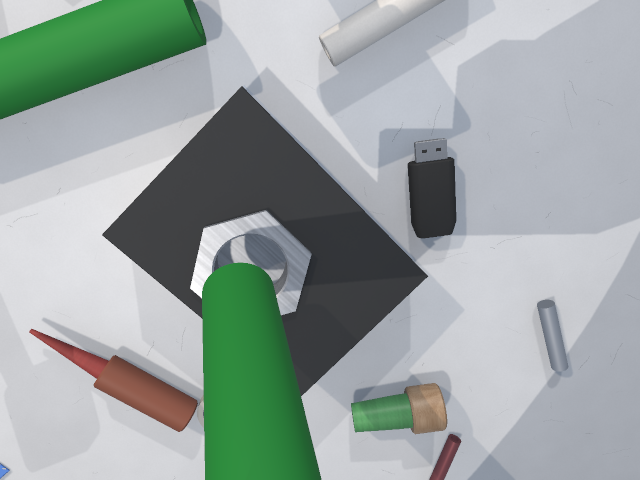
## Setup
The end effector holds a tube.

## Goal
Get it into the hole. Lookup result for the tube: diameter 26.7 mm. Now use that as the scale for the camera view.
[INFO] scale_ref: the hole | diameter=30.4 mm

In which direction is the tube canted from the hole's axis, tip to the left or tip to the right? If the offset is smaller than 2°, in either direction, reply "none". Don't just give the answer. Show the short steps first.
Tip at (238, 293)
50 mm back along its center line: (251, 393)
If it were straight, that would be at (229, 356)
The difference has a component of 26.5 px to the right
At about 3.62 px/mm, that's 26.5 / 3.62 = 7.3 mm
Its rear end leans asin(7.3 / 50) = 8° that way, so its tip points to the left
Answer: Left
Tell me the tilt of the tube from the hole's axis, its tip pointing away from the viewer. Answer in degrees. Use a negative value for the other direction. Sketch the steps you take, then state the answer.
If it were straight, the tube would be seen about 20° from end-on
It's seen about 35° from end-on
Its rear end leans 35 - 20 = 15° away from the viewer, so its tip points toward the viewer
Answer: -15
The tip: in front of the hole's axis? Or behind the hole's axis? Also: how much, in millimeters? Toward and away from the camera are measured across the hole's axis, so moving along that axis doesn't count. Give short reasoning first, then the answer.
Tip at (238, 293), hole at (251, 271)
Gap along the axis ≈ 20.0 mm
Pushed straight in, it lands at (240, 276)
Its miss has a component of 6.3 px away from the viewer
Scale that way ≈ 2.3 px/mm
Offset = 6.3 / 2.3 = 2.7 mm
Answer: 2.7 mm behind
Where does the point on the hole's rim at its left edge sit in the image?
(214, 267)
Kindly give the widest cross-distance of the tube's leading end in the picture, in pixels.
72
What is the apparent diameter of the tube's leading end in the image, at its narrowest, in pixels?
58
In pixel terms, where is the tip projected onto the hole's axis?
(249, 287)
